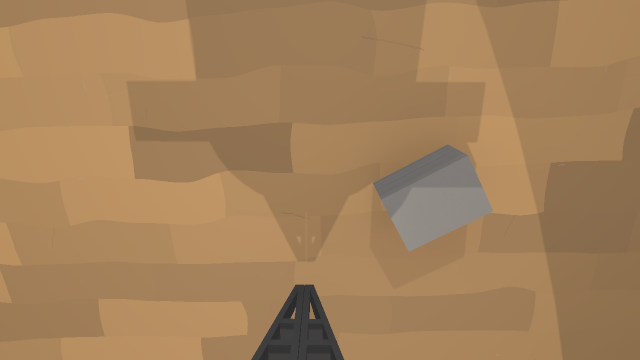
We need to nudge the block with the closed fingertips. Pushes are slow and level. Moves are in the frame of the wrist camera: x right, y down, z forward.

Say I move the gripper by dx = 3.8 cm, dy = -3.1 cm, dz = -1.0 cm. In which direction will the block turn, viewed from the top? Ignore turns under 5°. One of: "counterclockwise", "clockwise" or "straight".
straight

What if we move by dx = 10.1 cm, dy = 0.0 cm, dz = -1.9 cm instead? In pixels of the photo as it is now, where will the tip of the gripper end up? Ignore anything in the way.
[602, 308]

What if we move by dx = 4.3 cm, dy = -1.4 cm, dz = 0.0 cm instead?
[414, 255]

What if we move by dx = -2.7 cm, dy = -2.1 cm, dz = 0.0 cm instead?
[235, 236]

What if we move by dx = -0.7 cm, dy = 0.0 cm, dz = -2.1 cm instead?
[279, 310]

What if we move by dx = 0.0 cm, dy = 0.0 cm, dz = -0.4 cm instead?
[303, 293]
